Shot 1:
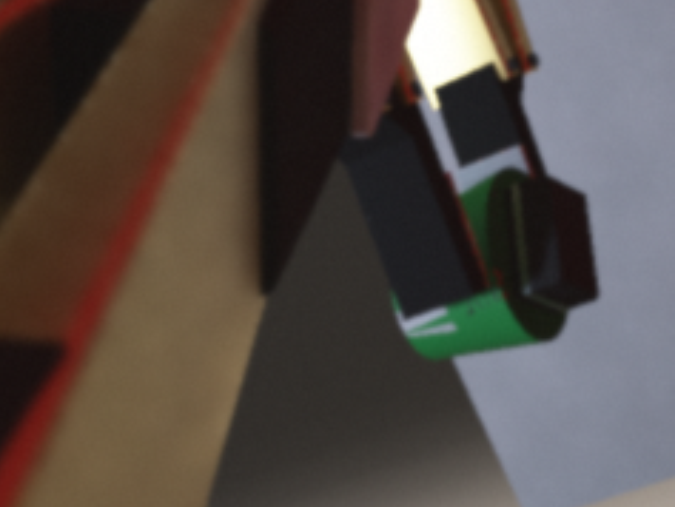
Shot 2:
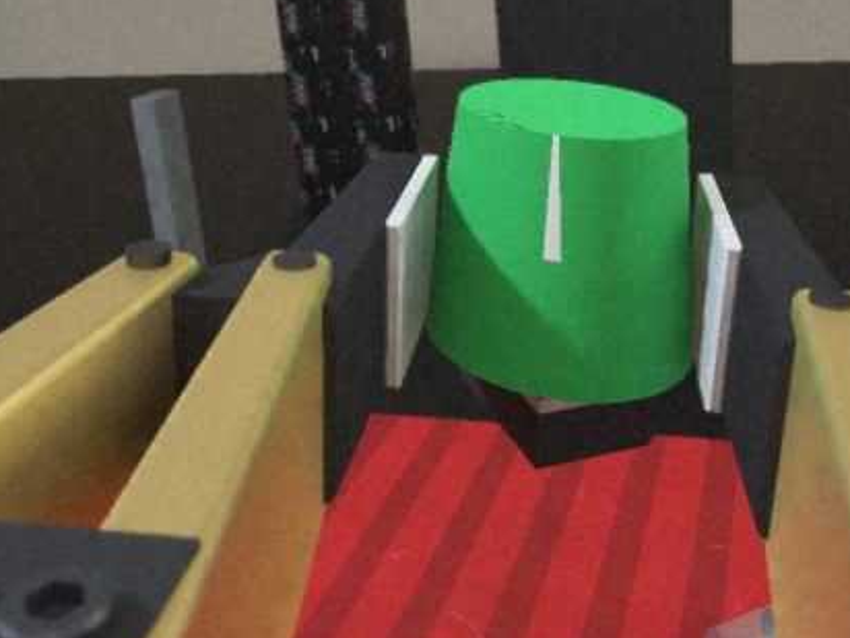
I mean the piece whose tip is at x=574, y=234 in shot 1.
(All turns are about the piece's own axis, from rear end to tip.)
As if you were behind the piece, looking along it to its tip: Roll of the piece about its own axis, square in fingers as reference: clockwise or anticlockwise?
Anticlockwise
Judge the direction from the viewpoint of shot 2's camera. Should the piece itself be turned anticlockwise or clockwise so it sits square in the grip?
Clockwise
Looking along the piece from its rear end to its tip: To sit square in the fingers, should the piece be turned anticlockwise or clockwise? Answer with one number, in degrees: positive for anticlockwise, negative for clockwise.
-28.4
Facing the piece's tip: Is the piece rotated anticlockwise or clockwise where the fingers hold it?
Clockwise
